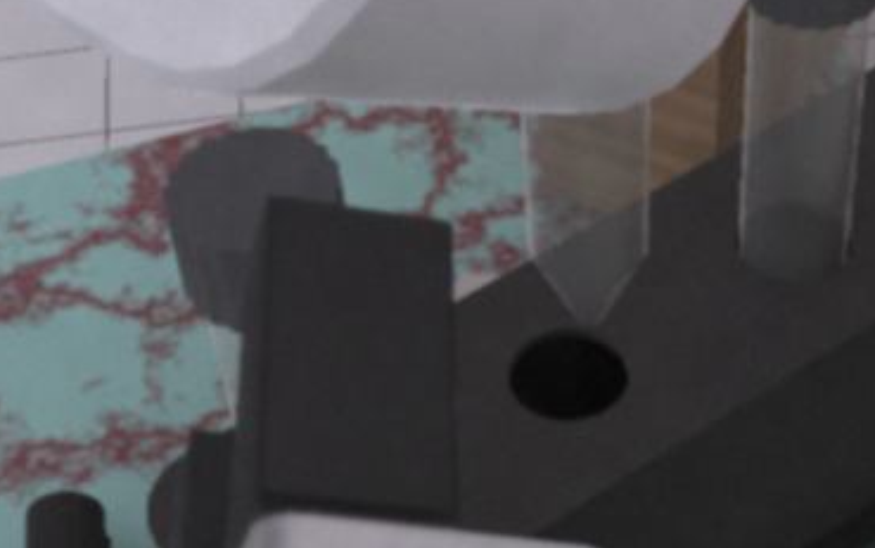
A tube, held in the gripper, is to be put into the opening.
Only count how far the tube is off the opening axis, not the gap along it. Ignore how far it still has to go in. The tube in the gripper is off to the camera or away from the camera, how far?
Away from the camera, 1 mm.

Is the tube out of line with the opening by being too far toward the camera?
No

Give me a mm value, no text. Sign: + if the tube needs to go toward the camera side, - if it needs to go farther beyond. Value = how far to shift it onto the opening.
1

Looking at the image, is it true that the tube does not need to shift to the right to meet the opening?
Yes

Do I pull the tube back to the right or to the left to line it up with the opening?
left
